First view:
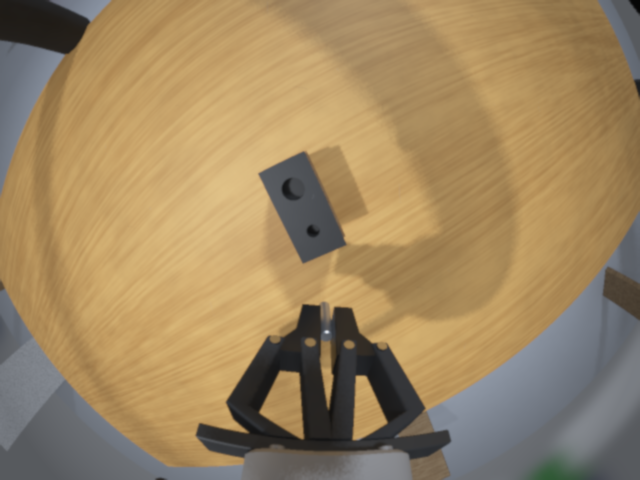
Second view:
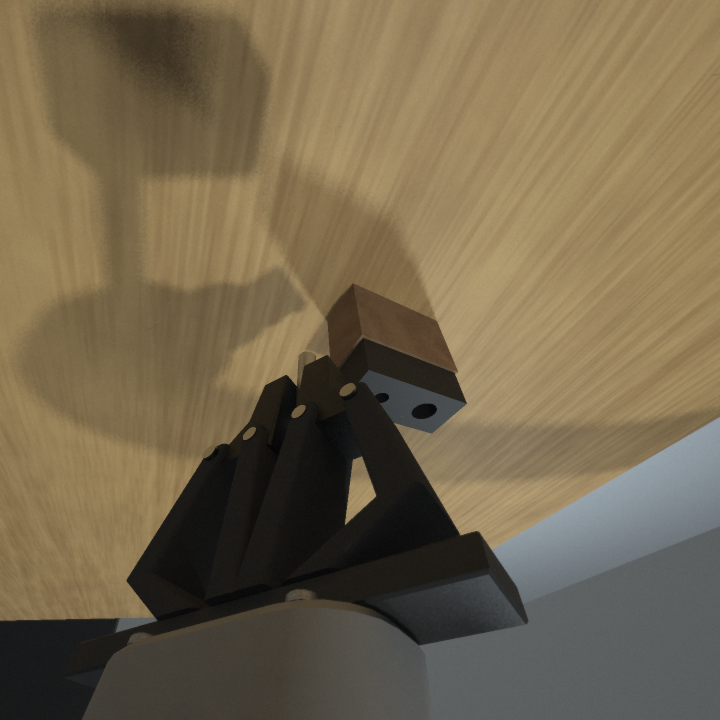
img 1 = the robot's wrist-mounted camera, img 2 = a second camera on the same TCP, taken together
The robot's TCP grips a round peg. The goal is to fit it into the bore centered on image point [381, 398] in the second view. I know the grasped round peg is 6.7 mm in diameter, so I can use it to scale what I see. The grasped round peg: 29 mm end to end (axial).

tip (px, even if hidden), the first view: (323, 305)
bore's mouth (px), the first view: (313, 231)
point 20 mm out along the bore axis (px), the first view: (312, 241)
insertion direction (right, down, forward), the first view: [0.01, -0.31, 0.95]
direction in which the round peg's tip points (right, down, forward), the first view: [0.00, -0.34, 0.94]
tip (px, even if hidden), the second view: (307, 357)
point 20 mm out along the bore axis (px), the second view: (388, 435)
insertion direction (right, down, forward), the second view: [-0.09, -0.70, 0.71]
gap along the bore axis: 4.0 mm
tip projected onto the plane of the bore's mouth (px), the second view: (307, 350)
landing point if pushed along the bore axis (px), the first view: (323, 302)
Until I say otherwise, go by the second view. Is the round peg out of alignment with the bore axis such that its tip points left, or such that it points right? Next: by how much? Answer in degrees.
1° right
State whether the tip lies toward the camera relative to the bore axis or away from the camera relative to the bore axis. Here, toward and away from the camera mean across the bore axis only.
toward
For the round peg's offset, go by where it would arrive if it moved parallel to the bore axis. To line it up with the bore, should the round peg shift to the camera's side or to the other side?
the other side
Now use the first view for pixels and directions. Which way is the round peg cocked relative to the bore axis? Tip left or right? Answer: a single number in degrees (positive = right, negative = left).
0
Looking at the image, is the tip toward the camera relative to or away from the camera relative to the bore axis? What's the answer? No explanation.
away
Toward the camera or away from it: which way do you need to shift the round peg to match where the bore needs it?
Toward
